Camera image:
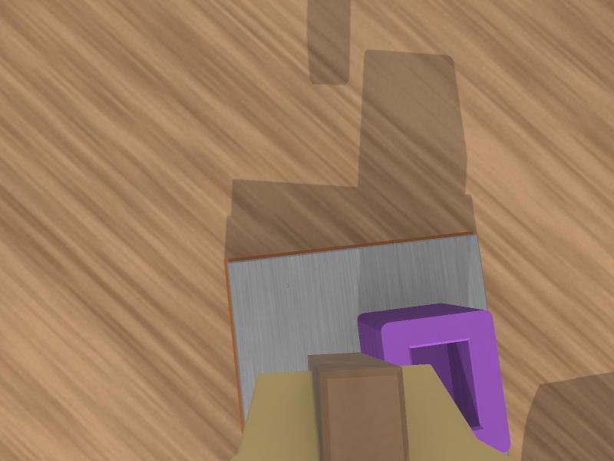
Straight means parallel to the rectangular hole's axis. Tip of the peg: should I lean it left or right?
Left.
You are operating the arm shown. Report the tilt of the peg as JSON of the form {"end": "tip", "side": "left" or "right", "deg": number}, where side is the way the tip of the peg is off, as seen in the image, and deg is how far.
{"end": "tip", "side": "right", "deg": 3}
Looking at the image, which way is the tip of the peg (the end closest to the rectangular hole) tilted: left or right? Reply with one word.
right
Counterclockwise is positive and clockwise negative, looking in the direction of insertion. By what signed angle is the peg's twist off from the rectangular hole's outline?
-4°
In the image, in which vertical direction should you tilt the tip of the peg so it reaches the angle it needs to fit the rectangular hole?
Up
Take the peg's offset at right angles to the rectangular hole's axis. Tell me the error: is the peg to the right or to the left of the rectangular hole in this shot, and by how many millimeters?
To the left, 19.4 millimeters
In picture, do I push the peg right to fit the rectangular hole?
Yes
